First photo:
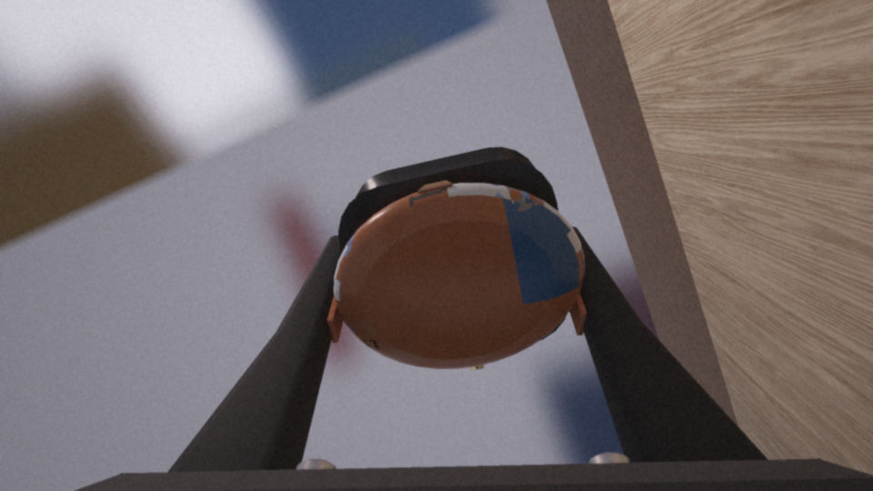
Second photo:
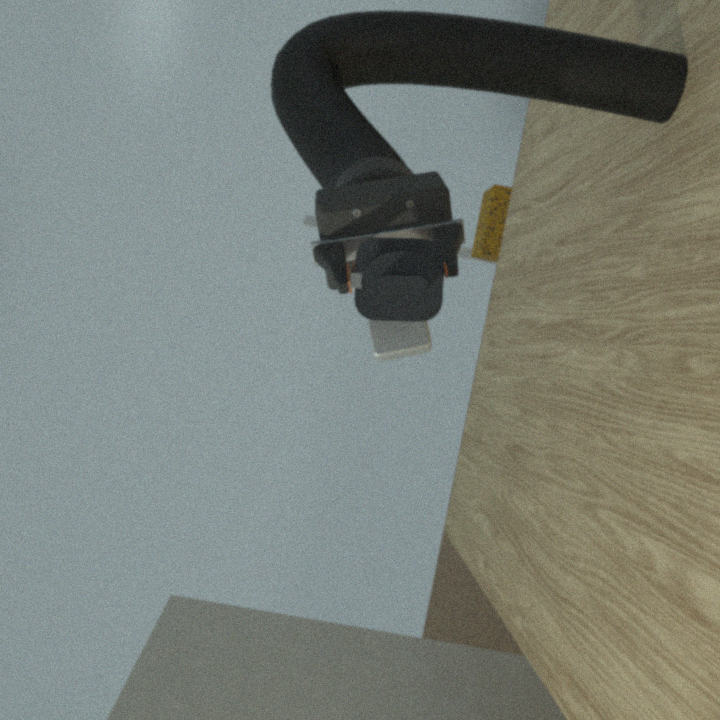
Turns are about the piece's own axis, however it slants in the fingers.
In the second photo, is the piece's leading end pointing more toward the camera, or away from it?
Toward
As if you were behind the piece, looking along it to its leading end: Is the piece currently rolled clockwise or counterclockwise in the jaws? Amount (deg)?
Counterclockwise, 10°
